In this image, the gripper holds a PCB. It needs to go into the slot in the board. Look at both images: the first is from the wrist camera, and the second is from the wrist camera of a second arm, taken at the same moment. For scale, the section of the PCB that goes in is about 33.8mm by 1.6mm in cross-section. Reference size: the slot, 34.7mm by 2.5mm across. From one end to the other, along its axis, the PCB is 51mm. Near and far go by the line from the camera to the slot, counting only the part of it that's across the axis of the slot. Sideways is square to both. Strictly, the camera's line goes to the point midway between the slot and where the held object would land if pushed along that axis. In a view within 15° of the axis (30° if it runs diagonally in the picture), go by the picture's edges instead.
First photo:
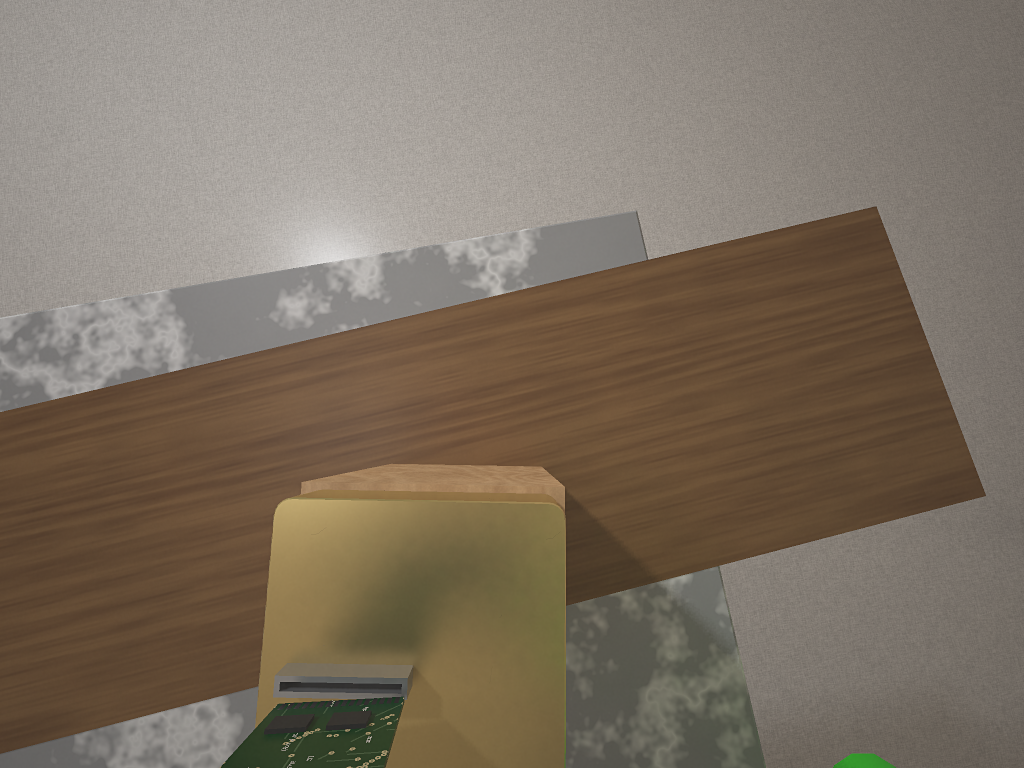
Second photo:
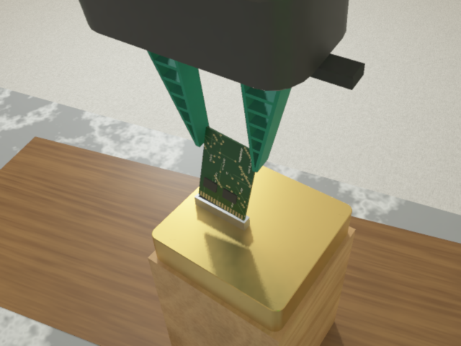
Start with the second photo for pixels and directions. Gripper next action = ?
Tilt the PCB's tail end 9.6 deg to the left and 2.2 deg toward the viewer, pivoting on its leading end. Shift the PCB 2.9 mm away from the viewer. Then slide it straight in.
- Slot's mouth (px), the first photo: (340, 687)
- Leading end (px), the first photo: (342, 703)
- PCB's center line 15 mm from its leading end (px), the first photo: (325, 731)
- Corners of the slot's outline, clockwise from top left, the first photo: (279, 681), (401, 684), (401, 693), (279, 691)
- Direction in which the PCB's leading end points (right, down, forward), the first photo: [-0.11, 0.26, 0.96]
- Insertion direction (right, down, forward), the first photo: [0.00, 0.13, 0.99]
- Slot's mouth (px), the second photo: (221, 206)
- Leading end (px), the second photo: (221, 206)
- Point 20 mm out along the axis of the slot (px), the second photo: (219, 183)
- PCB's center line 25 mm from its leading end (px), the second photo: (226, 175)
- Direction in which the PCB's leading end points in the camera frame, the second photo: [-0.13, 0.75, 0.65]
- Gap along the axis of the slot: 3.1 mm
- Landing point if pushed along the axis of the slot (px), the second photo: (221, 210)
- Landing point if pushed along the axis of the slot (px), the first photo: (346, 696)

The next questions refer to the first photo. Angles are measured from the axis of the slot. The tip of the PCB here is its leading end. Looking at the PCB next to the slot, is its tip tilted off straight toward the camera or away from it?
Its tip is tilted off away from the camera.

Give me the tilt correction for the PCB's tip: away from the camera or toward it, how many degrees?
Toward the camera, 9.8°
